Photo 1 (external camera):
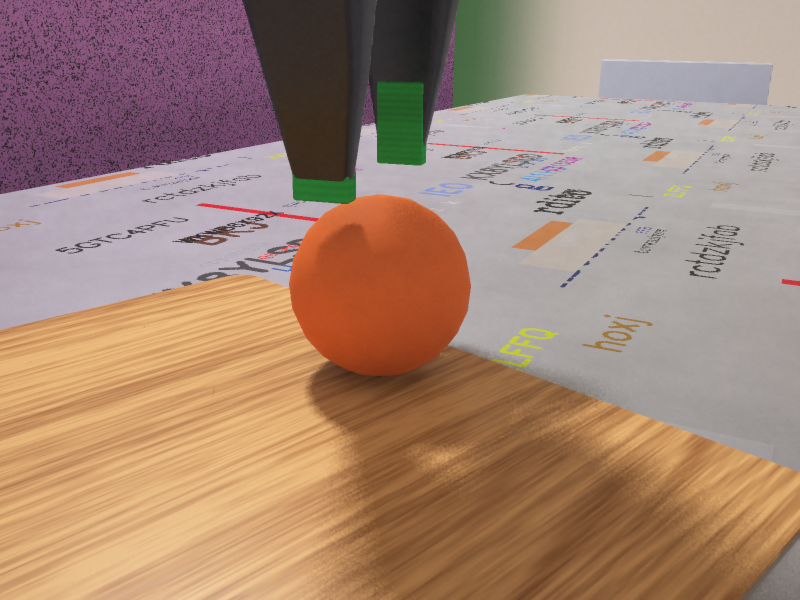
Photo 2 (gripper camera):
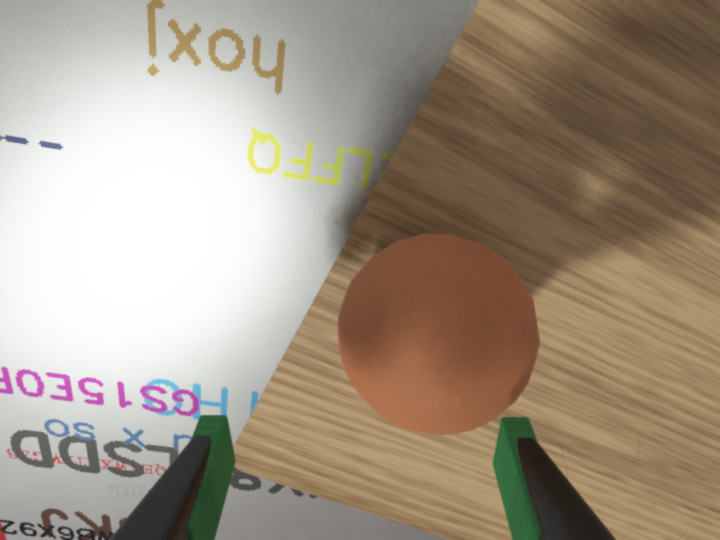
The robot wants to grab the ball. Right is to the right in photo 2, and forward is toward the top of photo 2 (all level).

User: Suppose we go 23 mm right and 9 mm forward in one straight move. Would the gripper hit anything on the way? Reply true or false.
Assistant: false
